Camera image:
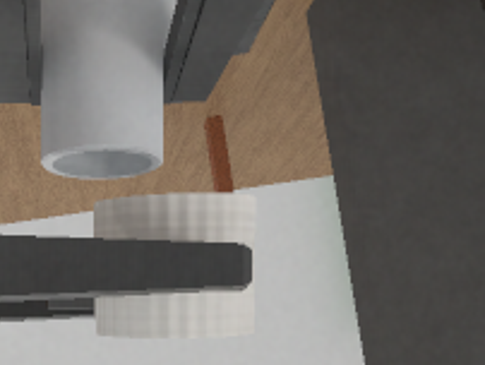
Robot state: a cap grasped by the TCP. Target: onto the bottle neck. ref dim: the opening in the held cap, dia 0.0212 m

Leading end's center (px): (173, 201)
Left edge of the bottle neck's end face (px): (44, 166)
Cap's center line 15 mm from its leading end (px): (173, 291)
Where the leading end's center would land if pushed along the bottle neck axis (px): (173, 162)
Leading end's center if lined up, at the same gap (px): (101, 202)
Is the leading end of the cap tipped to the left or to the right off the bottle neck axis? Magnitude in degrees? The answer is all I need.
0.5 degrees left
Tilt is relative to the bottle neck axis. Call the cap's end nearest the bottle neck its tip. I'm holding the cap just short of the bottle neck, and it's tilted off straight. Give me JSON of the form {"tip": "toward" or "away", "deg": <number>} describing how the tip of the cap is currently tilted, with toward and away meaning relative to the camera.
{"tip": "toward", "deg": 7.7}
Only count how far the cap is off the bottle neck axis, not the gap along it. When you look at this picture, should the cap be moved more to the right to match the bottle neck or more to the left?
left
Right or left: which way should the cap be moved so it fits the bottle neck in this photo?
left
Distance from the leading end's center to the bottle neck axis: 1.18 cm
